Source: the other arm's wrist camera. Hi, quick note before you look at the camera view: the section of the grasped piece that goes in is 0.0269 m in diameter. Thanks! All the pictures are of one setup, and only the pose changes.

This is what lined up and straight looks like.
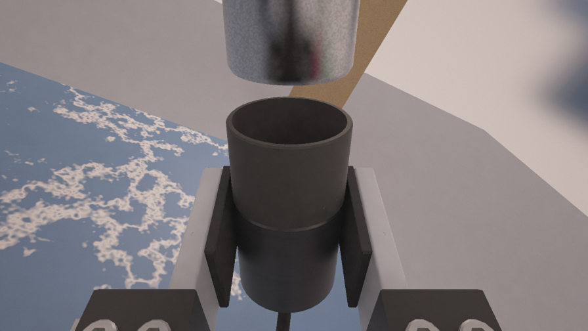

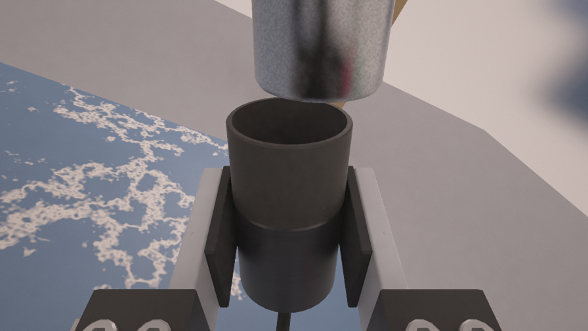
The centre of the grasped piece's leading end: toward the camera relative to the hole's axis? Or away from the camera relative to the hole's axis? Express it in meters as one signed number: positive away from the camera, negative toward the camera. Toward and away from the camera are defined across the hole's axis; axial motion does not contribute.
-0.0021
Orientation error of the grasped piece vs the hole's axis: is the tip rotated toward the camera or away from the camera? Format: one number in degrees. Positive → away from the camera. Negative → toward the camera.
0
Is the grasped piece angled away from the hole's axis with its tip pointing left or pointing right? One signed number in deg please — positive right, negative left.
0

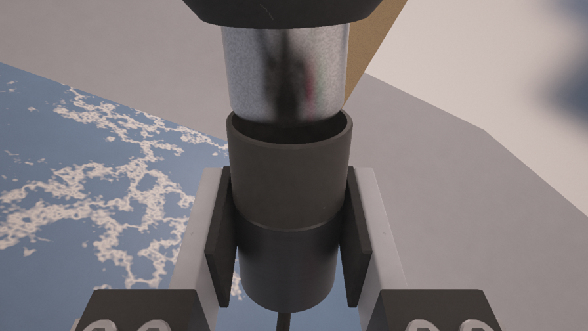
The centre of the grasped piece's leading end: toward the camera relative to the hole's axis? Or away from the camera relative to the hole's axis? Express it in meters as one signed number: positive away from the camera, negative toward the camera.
+0.0027
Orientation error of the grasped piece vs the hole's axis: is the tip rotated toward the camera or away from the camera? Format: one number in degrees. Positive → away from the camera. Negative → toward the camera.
+2
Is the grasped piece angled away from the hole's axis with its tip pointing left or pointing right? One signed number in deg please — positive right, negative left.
+2

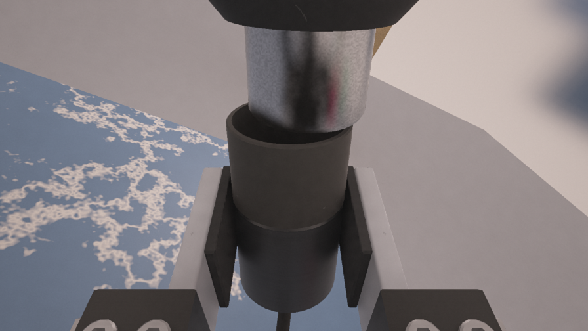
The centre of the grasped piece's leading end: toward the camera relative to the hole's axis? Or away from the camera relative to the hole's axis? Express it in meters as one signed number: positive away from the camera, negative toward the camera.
+0.0009
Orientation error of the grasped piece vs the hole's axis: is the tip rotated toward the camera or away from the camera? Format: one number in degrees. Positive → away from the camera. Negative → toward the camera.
0
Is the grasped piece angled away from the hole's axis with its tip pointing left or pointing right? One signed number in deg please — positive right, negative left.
0

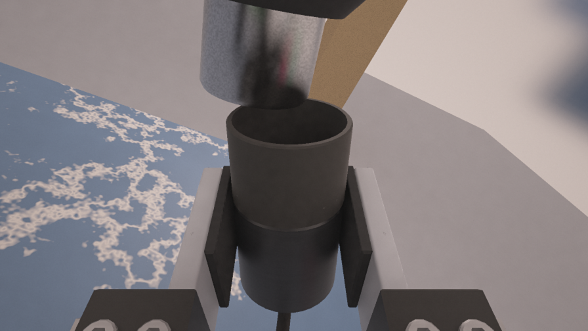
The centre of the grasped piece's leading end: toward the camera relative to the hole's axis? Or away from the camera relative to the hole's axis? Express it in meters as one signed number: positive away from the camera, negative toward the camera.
+0.0078
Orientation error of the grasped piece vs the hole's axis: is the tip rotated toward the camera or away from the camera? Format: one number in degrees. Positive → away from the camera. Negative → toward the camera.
-1
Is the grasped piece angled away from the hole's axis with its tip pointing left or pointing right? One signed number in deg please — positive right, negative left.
-10

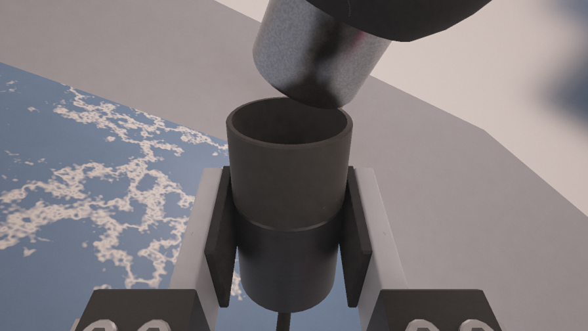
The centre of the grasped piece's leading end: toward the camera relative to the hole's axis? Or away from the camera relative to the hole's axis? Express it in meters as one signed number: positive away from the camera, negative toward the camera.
+0.0073
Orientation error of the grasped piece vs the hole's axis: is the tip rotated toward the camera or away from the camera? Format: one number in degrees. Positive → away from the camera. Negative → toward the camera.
+15
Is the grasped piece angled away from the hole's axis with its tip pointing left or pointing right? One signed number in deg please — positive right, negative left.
-22

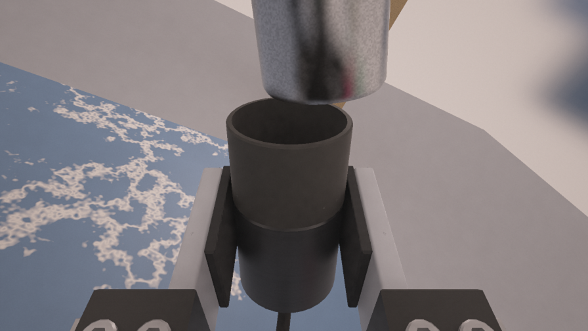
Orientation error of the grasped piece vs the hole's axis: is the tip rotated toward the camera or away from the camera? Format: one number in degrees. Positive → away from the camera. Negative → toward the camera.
0
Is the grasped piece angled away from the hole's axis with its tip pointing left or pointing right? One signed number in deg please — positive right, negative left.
+6

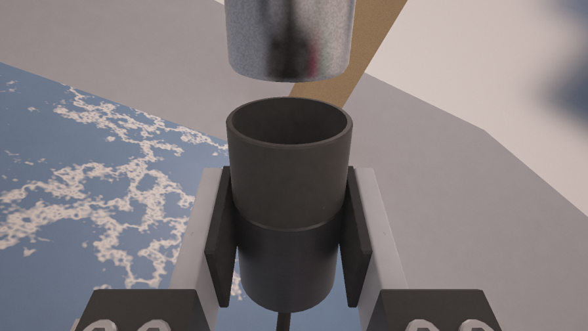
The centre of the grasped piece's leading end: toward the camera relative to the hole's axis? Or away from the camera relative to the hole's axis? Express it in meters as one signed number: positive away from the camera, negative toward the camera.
+0.0033
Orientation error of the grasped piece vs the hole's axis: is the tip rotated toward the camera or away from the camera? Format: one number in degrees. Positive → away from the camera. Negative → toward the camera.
0
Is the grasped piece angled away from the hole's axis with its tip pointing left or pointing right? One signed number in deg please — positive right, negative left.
-1
